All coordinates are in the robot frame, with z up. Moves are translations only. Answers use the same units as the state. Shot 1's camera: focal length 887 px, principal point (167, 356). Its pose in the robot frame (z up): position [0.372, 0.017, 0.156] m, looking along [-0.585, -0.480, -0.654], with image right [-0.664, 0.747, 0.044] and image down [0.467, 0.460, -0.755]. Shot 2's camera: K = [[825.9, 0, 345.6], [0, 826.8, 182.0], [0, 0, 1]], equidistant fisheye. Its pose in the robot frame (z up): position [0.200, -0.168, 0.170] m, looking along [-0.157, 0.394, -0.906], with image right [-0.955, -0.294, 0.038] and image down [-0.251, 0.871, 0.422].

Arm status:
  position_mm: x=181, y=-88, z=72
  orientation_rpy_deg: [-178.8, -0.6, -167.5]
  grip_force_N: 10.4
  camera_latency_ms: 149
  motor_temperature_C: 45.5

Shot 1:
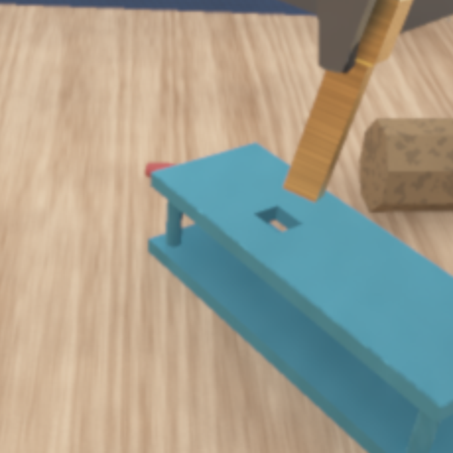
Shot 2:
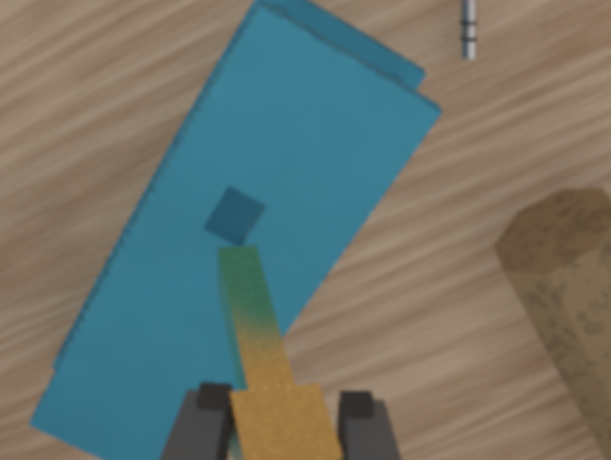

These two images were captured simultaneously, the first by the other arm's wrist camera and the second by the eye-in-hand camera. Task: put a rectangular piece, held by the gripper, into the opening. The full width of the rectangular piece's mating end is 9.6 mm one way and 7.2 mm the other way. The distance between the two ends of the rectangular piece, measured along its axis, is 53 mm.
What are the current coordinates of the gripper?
x=181, y=-88, z=72
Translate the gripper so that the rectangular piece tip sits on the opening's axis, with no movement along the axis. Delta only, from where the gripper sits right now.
x=2, y=-5, z=0
